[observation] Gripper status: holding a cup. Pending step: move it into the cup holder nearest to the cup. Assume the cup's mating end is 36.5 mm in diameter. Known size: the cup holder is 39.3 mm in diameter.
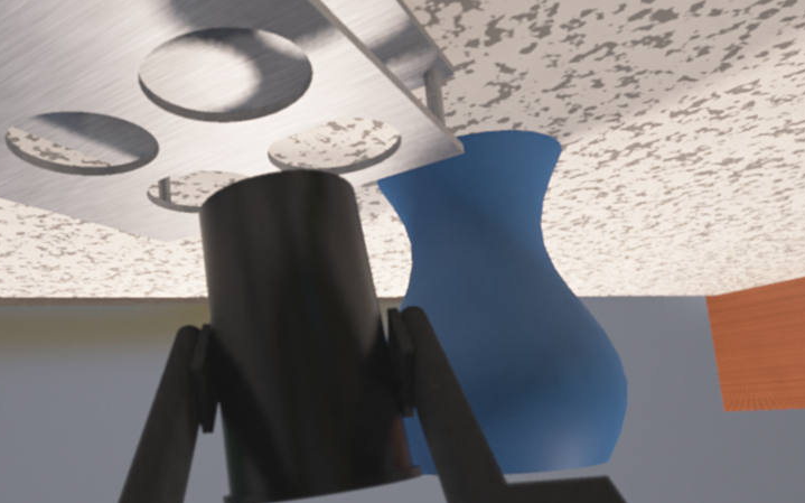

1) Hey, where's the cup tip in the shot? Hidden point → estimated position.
x=277, y=207
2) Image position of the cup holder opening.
x=227, y=81
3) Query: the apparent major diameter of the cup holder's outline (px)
175 px
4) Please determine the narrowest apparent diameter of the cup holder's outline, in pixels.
95 px
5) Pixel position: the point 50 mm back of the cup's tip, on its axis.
x=311, y=421
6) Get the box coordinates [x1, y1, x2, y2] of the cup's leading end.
[198, 169, 354, 237]
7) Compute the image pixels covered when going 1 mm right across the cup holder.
4.4
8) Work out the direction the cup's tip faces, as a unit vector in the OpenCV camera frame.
[-0.15, -0.97, 0.19]
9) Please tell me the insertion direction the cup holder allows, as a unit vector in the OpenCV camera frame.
[-0.08, -0.99, 0.12]
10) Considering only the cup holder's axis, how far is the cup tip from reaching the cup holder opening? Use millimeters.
28 mm
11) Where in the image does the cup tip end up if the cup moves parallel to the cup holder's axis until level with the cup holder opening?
x=268, y=94
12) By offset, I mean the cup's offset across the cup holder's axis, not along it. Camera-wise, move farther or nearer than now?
Nearer
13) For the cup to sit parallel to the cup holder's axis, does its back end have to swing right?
no
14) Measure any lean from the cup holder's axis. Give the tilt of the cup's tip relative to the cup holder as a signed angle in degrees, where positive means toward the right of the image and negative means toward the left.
-4°
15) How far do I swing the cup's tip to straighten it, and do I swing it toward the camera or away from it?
4°, toward the camera
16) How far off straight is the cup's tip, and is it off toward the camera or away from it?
4°, away from the camera
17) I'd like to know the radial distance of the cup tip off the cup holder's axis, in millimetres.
11 mm
